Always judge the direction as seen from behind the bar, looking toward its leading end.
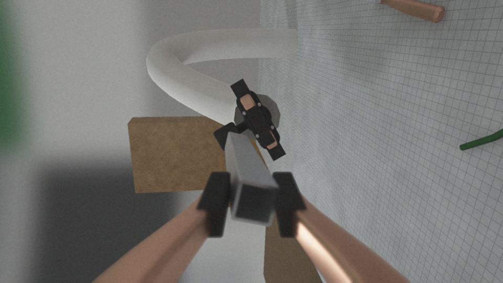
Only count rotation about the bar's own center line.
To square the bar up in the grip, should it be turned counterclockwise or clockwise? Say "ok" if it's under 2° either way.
counterclockwise
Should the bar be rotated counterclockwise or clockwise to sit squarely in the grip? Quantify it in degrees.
counterclockwise, 13°
